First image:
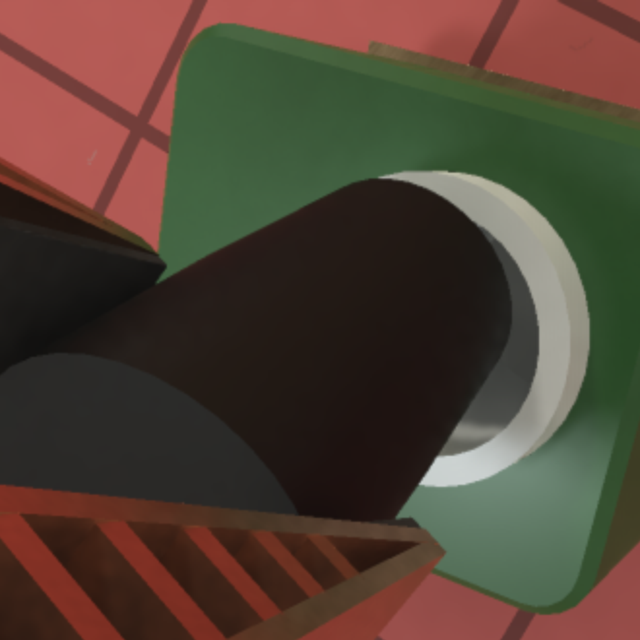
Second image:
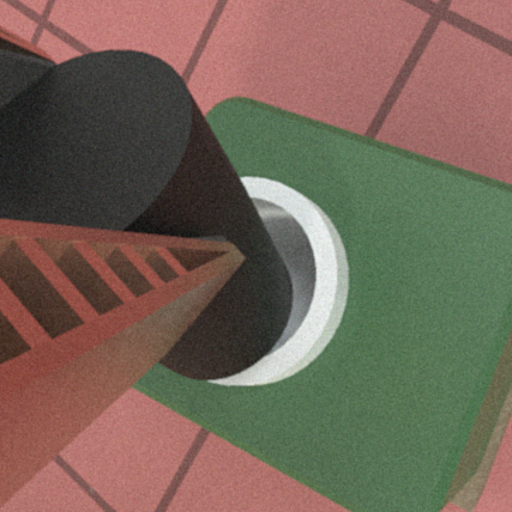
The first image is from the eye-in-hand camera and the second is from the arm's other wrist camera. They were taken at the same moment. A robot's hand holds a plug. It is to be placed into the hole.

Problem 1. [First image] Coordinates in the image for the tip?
(404, 292)
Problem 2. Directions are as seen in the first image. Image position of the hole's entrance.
(422, 334)
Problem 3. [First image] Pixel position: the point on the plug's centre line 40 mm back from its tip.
(184, 494)
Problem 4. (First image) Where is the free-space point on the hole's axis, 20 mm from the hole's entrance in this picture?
(326, 359)
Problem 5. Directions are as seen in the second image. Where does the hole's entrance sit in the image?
(237, 278)
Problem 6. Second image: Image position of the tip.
(220, 305)
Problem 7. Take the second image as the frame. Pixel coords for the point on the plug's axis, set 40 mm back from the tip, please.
(92, 172)
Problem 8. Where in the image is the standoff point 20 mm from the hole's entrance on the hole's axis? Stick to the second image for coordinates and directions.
(178, 261)
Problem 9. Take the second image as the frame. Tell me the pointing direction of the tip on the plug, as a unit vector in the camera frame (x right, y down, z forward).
[0.26, 0.52, 0.81]
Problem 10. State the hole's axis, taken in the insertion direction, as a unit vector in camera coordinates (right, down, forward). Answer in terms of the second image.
[0.33, 0.22, 0.92]
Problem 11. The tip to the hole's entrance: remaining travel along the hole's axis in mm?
4 mm
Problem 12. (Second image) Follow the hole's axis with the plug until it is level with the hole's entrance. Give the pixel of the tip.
(231, 307)
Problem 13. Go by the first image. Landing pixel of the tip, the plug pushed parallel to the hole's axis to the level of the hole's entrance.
(422, 288)
